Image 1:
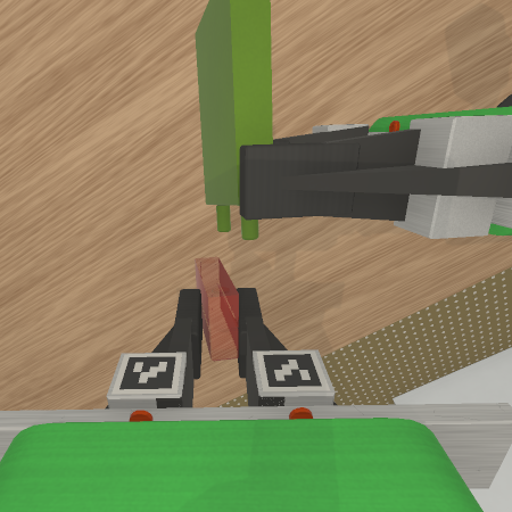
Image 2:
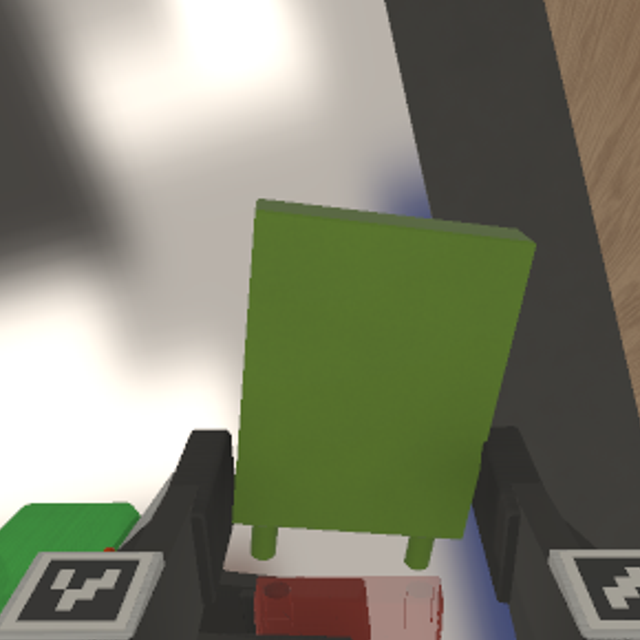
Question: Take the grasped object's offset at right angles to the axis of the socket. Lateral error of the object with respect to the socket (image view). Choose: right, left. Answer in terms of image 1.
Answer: Right
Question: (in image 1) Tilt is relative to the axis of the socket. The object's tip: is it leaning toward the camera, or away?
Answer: toward
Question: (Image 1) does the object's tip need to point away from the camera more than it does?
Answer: yes
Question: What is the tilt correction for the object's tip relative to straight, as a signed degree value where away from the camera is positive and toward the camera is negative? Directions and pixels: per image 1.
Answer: +8°
